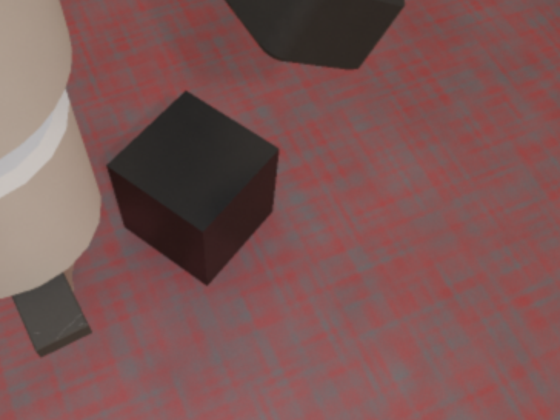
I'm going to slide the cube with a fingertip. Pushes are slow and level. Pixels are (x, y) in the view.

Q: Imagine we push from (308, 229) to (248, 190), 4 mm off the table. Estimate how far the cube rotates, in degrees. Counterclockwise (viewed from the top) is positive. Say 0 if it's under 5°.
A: 38
